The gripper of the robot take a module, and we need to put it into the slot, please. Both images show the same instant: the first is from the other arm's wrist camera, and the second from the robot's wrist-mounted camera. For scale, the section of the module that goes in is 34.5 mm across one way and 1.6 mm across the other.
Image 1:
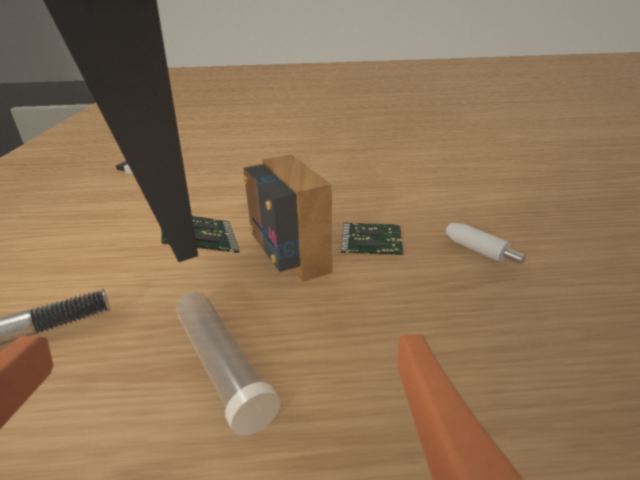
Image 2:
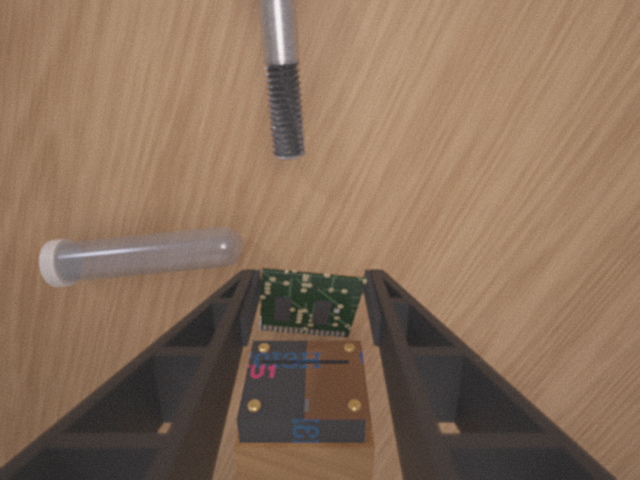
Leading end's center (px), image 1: [234, 236]
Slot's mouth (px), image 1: [262, 230]
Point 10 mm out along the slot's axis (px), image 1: [244, 235]
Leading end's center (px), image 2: [304, 332]
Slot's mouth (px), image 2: [305, 361]
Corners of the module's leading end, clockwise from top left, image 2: [259, 327], [348, 334], [348, 338], [259, 330]
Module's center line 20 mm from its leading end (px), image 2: [309, 303]
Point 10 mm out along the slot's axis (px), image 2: [304, 342]
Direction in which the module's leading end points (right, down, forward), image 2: [-0.12, 0.67, 0.73]
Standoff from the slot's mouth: 15.7 mm
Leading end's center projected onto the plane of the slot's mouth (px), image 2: [304, 363]
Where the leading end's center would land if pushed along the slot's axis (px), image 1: [262, 229]
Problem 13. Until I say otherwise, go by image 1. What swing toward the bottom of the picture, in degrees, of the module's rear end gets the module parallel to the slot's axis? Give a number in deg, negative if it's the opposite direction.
21.4
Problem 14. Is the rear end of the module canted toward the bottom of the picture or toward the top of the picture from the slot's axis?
Up
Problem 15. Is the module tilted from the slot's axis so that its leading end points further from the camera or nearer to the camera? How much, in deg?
4.5° further
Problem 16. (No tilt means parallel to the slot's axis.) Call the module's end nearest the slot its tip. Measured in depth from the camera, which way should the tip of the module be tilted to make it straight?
Toward the camera
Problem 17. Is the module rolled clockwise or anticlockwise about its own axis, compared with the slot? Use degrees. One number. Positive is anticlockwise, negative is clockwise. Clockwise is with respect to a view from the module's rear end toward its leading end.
0.0
